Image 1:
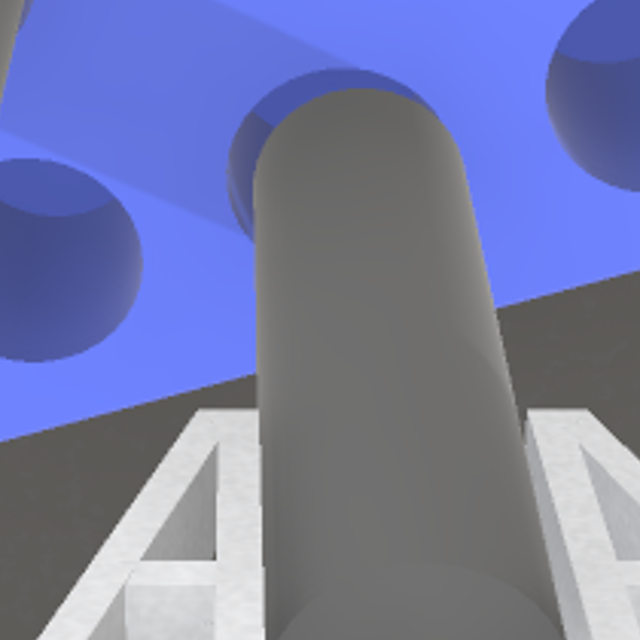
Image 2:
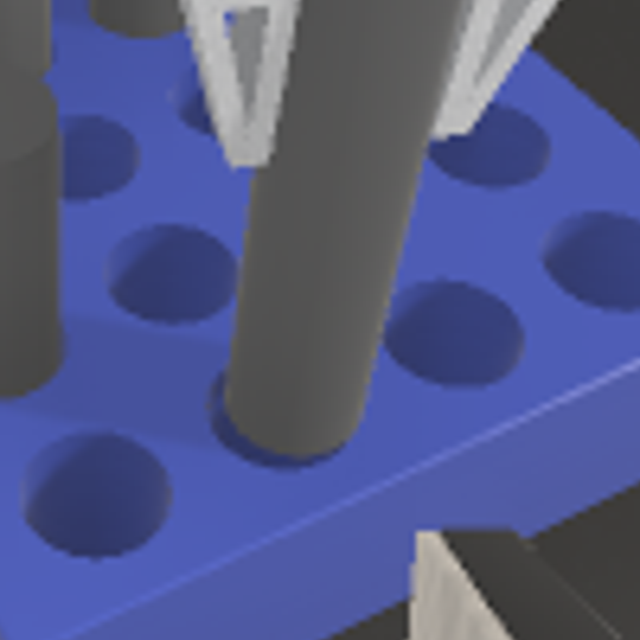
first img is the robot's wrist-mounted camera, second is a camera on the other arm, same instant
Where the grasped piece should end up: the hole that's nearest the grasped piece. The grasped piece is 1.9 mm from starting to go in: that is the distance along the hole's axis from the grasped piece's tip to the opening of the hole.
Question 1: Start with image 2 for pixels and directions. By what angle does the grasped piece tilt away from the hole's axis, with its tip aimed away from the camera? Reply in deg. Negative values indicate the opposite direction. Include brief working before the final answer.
If it were straight, the grasped piece would be seen about 38° from end-on
It's seen about 38° from end-on
Its tail end leans 38 - 38 = 0°
Final answer: 0
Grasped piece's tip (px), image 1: (359, 187)
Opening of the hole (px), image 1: (340, 175)
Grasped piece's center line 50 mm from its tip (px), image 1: (393, 483)
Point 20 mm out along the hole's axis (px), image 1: (350, 276)
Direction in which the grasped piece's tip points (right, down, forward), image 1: [0.00, -0.45, 0.89]
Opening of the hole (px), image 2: (280, 409)
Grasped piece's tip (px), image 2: (293, 400)
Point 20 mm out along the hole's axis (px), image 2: (297, 310)
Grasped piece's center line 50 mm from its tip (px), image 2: (345, 113)
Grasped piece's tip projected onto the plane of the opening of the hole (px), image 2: (291, 409)
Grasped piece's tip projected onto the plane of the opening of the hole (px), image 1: (358, 178)
